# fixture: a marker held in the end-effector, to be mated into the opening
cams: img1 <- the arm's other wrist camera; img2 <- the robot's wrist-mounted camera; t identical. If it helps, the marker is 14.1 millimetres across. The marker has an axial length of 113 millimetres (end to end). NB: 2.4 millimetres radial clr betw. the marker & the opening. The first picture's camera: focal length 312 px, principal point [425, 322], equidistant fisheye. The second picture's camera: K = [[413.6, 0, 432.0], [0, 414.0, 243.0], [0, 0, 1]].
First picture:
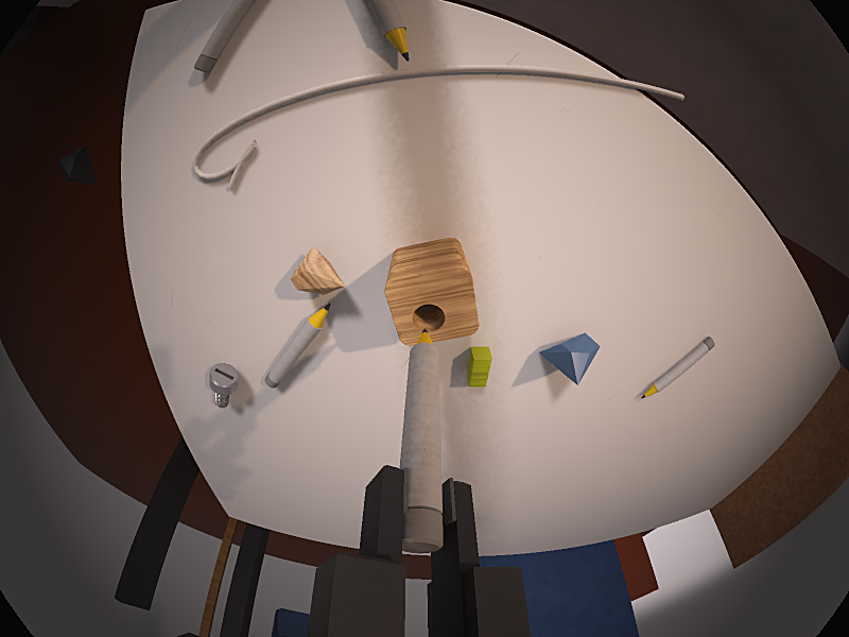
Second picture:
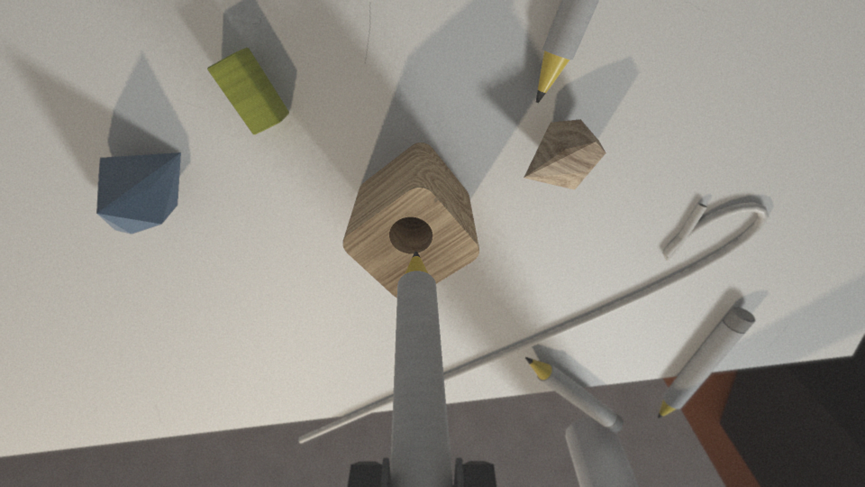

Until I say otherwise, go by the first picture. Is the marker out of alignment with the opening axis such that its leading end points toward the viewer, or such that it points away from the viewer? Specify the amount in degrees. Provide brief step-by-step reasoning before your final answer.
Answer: Leading end at [425, 329]
50 mm back along its center line: [422, 396]
If it were straight, that would be at [426, 397]
The difference has a component of 1.5 px toward the viewer
At about 1.64 px/mm, that's 1.5 / 1.64 = 0.9 mm
Its rear end leans asin(0.9 / 50) = 1° that way, so its leading end points away from the viewer
Answer: 1° away
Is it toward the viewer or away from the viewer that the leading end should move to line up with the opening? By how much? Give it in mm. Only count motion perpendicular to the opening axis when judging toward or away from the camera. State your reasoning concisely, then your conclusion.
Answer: The first picture: leading end at [425, 329], opening at [428, 318]
The second picture: leading end at [416, 252], opening at [411, 235]
Let g be the gap along the axis, d the offset away from the first picture's camera, and s the offset to the right in the first picture
s ≈ -2.3 mm
In the first picture it looks 6.1 mm out along the axis: 0.54 g + 0.84 d + 0.01 s = 6.1
In the second picture it looks 6.7 mm out along the axis: 0.53 g - 0.72 d + 0.45 s = 6.7
Solving: g = 13.1 mm, d = -1.1 mm
Answer: 1.1 mm away
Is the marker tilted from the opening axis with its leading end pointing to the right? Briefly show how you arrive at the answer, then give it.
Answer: Leading end at [425, 329]
50 mm back along its center line: [422, 396]
If it were straight, that would be at [426, 397]
The difference has a component of 3.5 px to the left
At about 2.42 px/mm, that's 3.5 / 2.42 = 1.4 mm
Its rear end leans asin(1.4 / 50) = 2° that way, so its leading end points to the right
Answer: yes
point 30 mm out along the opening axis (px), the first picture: [430, 350]
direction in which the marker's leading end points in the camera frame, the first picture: [0.02, -0.53, 0.85]
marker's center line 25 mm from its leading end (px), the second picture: [417, 292]
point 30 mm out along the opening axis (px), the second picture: [408, 278]
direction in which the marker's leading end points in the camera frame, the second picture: [-0.05, -0.55, 0.83]
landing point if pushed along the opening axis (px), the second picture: [416, 235]
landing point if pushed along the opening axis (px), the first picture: [424, 317]
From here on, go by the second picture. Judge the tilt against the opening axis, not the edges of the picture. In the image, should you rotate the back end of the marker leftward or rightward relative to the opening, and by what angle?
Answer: Leftward, 2°
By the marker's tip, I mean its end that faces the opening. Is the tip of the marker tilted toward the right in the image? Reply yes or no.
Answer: no
